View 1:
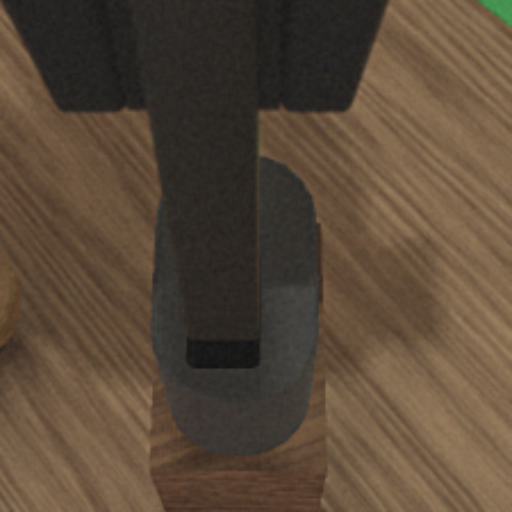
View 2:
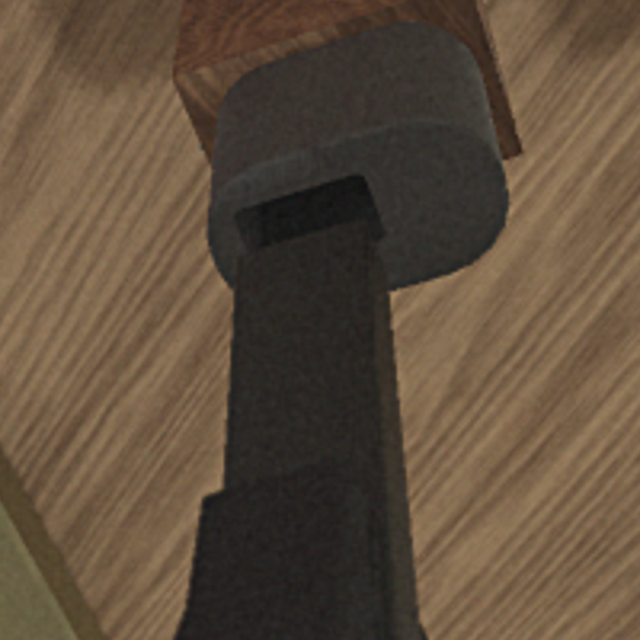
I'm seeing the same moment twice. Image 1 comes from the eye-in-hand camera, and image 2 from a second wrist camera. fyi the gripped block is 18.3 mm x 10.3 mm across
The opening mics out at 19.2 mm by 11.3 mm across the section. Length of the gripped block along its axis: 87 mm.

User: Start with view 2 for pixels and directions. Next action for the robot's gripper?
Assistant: It's lined up and straight, so slide it straight in.
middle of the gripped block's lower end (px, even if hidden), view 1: [224, 282]
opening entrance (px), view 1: [224, 308]
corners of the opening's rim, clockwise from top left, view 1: [189, 251], [260, 251], [260, 368], [185, 368]
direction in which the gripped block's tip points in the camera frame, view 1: [0.00, 0.45, 0.89]
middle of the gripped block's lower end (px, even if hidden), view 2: [312, 265]
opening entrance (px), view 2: [309, 225]
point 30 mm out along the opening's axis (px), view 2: [311, 349]
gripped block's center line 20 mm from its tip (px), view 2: [313, 350]
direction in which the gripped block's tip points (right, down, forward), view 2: [-0.01, -0.54, 0.84]
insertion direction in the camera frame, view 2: [-0.01, -0.54, 0.84]
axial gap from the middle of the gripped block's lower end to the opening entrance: 10.0 mm
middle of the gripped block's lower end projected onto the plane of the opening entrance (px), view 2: [311, 227]
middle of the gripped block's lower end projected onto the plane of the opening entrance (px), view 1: [226, 307]
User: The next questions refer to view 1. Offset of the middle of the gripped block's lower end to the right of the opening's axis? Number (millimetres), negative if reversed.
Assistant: 0.3
